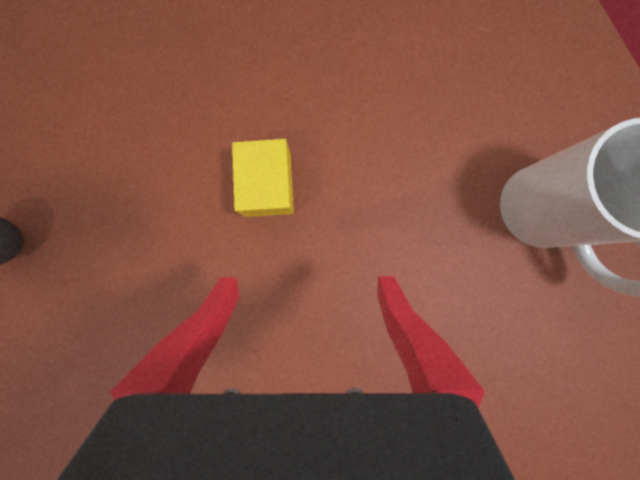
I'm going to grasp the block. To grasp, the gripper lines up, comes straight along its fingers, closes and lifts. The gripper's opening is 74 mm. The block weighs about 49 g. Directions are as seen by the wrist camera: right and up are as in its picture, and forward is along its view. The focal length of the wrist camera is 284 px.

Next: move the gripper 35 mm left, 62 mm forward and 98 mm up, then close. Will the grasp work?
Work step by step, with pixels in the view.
Open fingertips: (215, 142) and (314, 141)
Their height above the table: 21 mm
Way in: clear.
The fingers overlap it by 11 mm from their tips.
Width at the pads: 38 mm
Once gripped, the pads press on it head-on.
Weight: about 49 g
Center of mass: (264, 180)
The pads can hold that.
Answer: Yes

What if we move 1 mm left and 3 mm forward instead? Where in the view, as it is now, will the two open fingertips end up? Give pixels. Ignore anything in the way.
(237, 285) and (373, 284)

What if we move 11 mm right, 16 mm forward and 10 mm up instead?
(264, 265) and (390, 264)
